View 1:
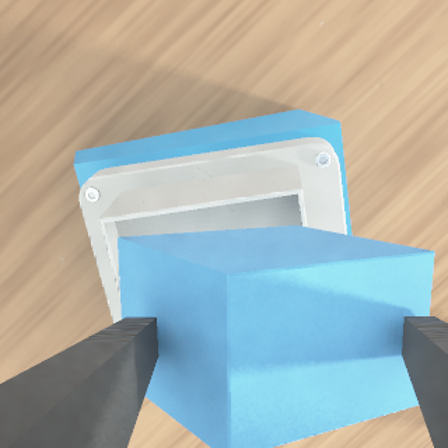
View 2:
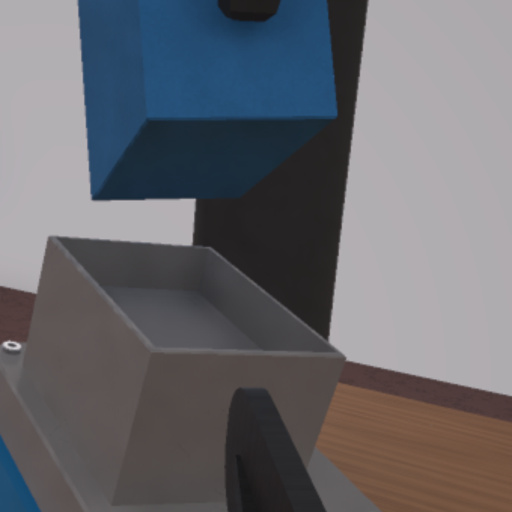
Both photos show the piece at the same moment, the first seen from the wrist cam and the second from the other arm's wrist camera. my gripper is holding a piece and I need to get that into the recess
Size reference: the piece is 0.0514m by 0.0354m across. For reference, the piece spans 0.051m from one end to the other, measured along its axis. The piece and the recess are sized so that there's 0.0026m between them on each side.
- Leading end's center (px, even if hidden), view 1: (214, 298)
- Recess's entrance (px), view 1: (213, 274)
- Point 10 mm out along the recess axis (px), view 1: (211, 286)
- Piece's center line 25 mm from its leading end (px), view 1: (267, 319)
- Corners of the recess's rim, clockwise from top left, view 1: (104, 222), (298, 193), (315, 322), (137, 347)
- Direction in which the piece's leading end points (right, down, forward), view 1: [-0.57, -0.24, 0.79]
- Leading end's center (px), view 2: (200, 164)
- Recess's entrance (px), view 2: (186, 290)
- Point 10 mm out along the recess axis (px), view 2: (197, 246)
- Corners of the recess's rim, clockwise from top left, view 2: (55, 237), (208, 248), (337, 352), (155, 347)
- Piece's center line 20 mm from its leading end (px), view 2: (193, 69)
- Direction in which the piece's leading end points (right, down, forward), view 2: [0.06, 0.99, -0.09]
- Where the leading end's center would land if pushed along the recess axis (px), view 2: (169, 284)
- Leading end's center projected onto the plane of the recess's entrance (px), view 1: (221, 264)
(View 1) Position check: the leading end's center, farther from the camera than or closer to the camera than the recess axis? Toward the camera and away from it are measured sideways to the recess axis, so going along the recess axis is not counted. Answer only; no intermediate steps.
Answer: Closer
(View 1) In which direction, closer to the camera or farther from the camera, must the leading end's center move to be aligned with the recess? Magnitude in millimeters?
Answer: 3.6 mm farther
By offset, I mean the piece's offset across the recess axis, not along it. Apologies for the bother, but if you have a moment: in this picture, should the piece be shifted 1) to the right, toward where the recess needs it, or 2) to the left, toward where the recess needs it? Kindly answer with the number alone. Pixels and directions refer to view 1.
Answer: 2
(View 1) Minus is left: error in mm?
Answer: 1.5 mm
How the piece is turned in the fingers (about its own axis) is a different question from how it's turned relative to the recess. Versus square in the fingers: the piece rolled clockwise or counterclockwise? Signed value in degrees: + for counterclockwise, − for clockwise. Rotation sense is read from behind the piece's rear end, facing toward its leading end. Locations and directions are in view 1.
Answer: -1
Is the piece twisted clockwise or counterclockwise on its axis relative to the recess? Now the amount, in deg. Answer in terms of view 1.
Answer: 12° clockwise
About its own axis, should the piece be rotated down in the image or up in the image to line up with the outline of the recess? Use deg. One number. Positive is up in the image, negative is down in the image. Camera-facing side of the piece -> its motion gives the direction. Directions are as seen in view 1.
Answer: -12
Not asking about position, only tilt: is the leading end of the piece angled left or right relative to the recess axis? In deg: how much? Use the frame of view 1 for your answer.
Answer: 31° left
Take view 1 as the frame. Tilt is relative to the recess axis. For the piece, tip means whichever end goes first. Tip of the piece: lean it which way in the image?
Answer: Right
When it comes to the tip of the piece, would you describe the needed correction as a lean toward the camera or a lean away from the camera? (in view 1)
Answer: Toward
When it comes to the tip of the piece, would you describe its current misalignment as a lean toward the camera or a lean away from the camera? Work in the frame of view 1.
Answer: Away
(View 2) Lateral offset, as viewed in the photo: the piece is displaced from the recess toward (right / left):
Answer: Left
